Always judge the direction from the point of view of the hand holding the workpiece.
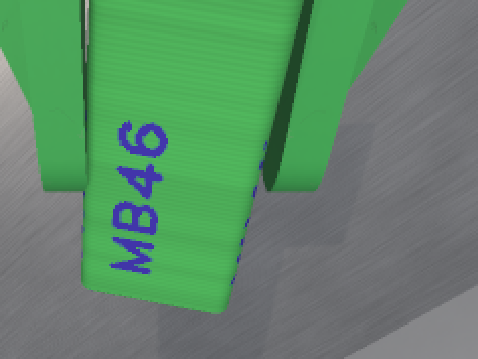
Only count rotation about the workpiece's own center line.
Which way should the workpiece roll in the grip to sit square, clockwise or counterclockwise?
Counterclockwise
